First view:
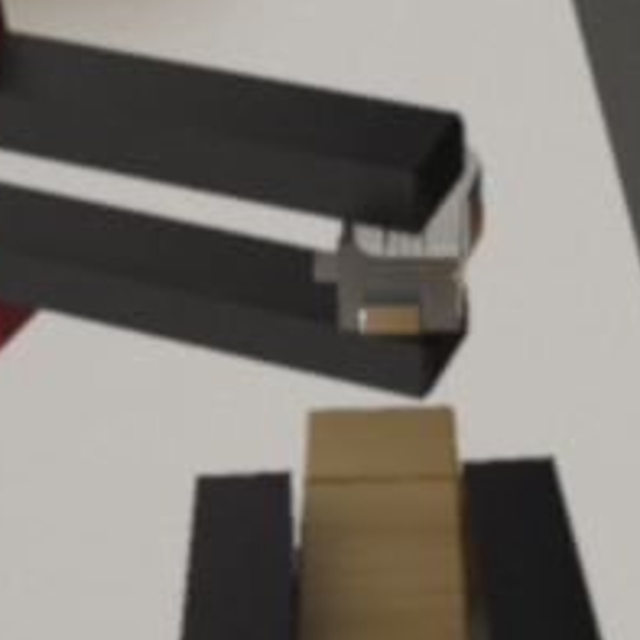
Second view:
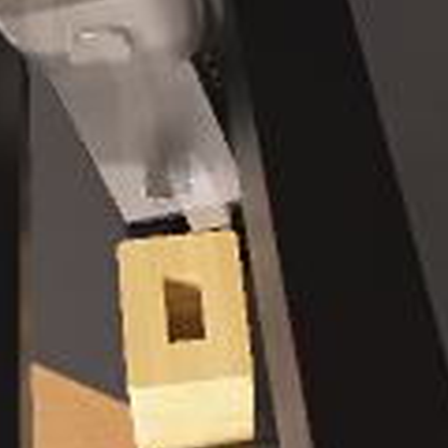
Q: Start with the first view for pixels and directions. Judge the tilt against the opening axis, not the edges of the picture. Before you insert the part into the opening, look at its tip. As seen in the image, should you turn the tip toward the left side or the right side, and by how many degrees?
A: The right side, 5 degrees
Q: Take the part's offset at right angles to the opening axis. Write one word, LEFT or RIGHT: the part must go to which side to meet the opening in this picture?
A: LEFT
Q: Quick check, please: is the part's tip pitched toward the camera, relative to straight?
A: Yes
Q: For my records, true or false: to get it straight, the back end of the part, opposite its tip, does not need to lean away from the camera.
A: True
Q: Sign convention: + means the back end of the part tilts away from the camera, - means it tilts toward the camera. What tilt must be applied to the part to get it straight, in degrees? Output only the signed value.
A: -12
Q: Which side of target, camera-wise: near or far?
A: Near.
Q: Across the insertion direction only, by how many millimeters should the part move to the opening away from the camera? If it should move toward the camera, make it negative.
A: +3.6 mm
